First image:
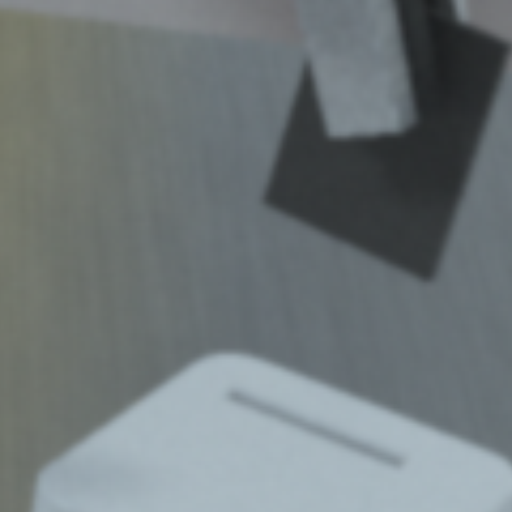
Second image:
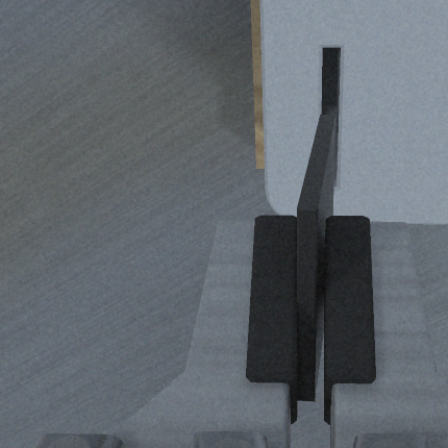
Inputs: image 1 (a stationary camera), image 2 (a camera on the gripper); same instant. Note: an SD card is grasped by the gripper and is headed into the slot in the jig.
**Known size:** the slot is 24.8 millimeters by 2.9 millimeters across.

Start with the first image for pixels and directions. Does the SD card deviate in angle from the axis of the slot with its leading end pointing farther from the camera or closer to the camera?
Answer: closer

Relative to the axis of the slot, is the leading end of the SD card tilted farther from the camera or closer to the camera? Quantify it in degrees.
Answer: 2° closer

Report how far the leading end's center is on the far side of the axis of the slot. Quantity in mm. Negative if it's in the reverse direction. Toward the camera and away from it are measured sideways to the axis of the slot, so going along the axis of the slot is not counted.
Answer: 1

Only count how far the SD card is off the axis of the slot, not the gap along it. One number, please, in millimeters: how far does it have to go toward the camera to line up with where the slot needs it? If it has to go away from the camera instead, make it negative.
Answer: +1 mm
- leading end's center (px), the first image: (347, 241)
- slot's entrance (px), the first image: (314, 425)
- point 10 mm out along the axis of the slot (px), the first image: (328, 356)
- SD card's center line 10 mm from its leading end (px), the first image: (371, 169)
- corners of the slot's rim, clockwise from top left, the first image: (223, 395), (234, 387), (406, 456), (395, 465)
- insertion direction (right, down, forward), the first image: [-0.16, 0.87, 0.47]
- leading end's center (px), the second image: (326, 196)
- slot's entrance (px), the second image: (330, 122)
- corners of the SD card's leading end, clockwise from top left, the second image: (320, 113), (335, 114), (331, 271), (317, 270)
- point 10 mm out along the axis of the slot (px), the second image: (330, 146)
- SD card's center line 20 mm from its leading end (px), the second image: (315, 260)
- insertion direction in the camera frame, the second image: [0.02, -0.55, 0.83]
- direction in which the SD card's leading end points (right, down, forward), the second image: [0.09, -0.48, 0.87]
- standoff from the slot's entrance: 26 mm
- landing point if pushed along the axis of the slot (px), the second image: (324, 126)
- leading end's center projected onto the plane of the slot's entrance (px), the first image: (311, 420)

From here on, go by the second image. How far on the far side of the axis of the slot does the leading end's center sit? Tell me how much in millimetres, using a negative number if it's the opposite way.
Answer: 1

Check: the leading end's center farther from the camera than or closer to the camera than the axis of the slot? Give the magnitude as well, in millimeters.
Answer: 1 mm farther
